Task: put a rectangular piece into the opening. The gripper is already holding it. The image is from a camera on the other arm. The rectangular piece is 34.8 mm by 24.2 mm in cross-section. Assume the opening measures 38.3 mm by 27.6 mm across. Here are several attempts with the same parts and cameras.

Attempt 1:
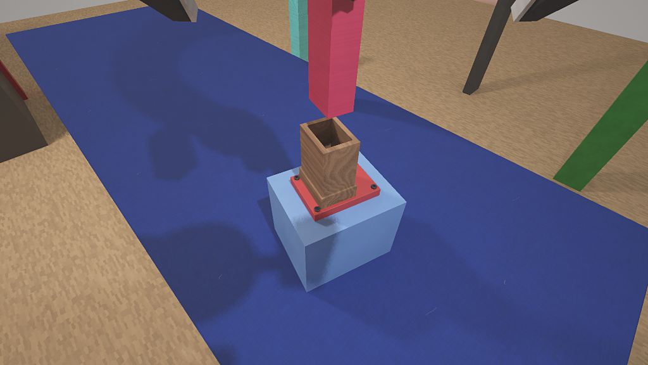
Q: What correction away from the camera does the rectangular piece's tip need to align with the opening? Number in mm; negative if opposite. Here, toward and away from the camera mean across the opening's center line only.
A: 0.0
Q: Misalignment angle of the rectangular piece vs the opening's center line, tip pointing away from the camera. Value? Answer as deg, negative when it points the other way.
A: 0
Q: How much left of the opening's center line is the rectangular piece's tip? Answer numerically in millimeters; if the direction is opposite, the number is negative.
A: 0.0
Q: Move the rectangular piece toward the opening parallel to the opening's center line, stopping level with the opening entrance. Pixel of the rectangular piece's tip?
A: (329, 132)
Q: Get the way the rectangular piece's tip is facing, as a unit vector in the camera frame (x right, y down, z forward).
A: [-0.02, 0.70, 0.72]

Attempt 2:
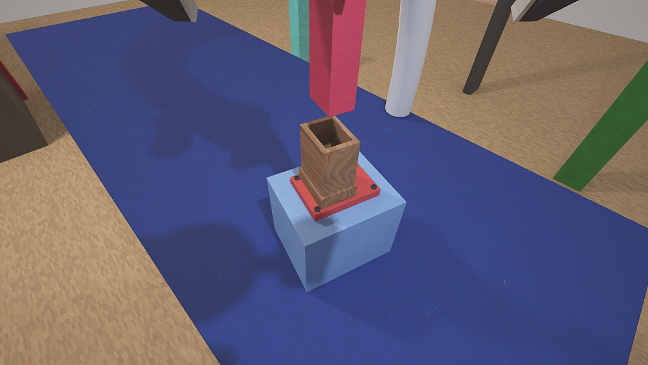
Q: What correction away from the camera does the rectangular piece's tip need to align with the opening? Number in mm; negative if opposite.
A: -0.6
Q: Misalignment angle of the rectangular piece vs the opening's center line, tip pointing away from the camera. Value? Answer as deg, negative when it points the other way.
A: 0
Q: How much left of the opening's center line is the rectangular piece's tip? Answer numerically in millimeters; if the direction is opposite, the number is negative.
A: -0.9
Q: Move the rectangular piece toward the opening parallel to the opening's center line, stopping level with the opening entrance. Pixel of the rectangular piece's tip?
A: (330, 132)
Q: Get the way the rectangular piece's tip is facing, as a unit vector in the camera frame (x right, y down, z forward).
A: [-0.02, 0.70, 0.72]

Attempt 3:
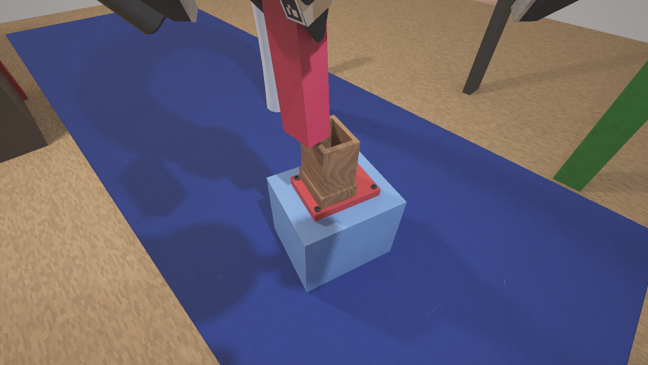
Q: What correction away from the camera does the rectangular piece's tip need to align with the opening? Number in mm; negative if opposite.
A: 11.9
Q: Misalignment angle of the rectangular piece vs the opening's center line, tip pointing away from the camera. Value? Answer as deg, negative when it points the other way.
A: 1
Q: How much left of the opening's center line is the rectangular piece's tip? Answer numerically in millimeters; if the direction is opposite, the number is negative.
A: 20.4
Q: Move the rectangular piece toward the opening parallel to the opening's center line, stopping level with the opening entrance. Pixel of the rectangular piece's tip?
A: (306, 140)
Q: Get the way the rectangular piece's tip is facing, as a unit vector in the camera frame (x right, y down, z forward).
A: [0.04, 0.68, 0.73]

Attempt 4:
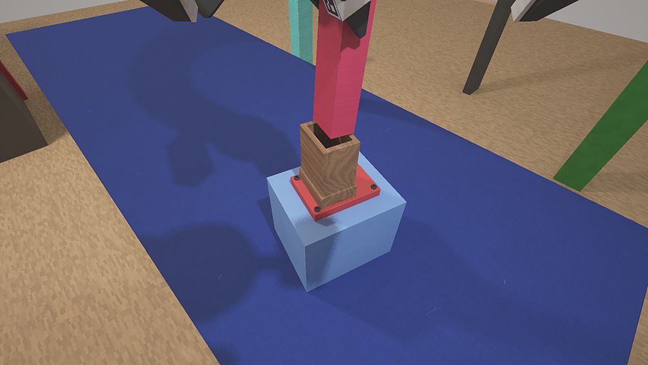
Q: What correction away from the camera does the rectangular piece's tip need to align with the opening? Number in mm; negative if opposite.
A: -5.0
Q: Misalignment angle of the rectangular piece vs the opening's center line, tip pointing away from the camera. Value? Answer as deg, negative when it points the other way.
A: -2
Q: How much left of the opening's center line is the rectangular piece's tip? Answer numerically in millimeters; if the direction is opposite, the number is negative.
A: -3.1
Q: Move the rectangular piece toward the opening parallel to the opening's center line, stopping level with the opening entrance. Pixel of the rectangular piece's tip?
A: (332, 129)
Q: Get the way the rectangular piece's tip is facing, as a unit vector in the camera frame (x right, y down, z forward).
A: [-0.07, 0.71, 0.70]

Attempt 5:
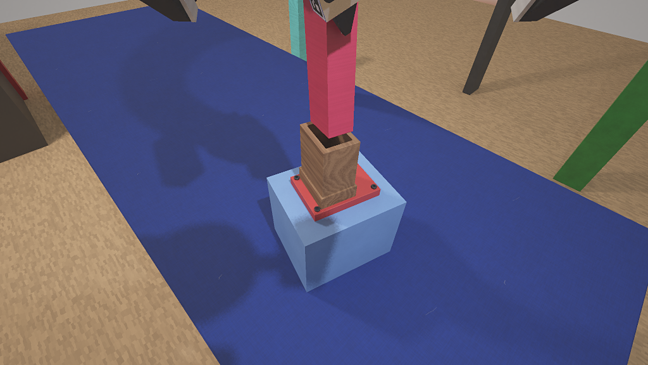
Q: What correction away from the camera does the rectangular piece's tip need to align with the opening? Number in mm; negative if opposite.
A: 3.0
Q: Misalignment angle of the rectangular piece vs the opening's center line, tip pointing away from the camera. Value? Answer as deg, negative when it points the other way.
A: -5
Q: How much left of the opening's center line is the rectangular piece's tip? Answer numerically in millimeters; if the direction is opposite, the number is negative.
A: -1.5
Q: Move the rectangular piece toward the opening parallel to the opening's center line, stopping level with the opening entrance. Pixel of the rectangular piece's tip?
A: (330, 134)
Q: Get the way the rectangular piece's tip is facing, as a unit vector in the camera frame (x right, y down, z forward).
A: [0.03, 0.76, 0.65]

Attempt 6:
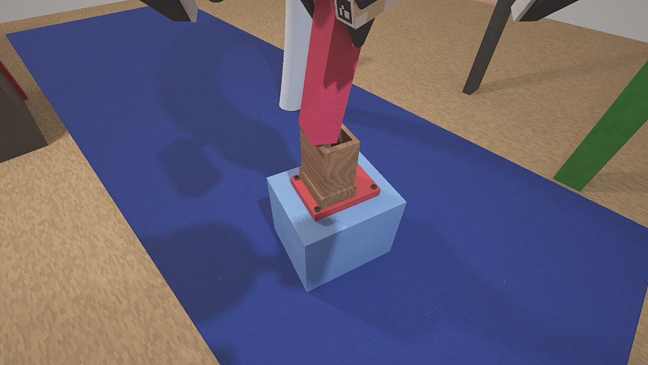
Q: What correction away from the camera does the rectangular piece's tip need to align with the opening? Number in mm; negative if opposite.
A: 6.0
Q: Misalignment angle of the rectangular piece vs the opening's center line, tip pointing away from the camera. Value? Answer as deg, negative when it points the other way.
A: -2
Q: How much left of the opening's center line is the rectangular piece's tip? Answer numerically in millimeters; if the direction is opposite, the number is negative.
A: 11.1
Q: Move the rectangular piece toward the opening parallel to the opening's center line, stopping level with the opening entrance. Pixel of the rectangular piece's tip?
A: (317, 136)
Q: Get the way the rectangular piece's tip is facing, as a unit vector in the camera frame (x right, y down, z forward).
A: [-0.17, 0.71, 0.68]

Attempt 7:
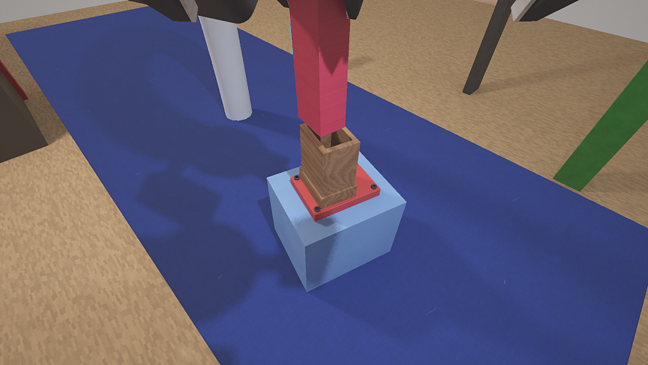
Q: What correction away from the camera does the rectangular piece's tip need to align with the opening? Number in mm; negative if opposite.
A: 12.7
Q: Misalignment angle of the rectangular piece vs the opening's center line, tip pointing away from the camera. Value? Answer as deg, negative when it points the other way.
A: 1
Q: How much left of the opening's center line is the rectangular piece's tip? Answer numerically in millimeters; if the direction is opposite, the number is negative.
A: 7.4
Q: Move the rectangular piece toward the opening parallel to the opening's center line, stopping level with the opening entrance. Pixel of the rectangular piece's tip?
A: (320, 140)
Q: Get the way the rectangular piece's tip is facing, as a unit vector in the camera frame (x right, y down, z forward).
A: [0.01, 0.68, 0.73]

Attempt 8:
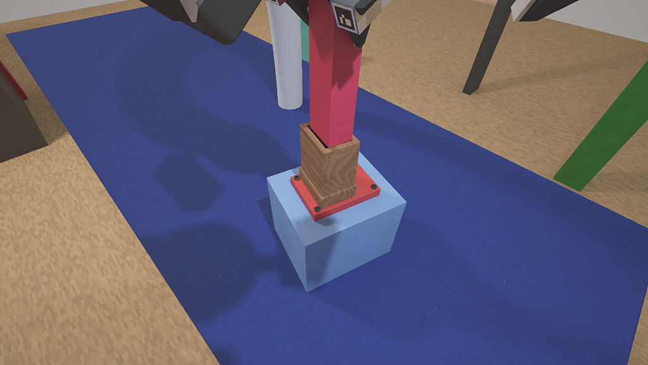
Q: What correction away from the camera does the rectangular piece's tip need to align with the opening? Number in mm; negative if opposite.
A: 2.1
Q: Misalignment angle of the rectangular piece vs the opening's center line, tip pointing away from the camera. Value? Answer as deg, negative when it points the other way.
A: 0
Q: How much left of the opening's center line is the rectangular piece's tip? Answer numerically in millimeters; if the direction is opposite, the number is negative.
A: -1.2
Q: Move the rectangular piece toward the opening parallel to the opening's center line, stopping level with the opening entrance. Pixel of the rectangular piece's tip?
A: (330, 134)
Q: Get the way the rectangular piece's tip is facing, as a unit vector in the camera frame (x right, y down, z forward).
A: [-0.02, 0.70, 0.72]
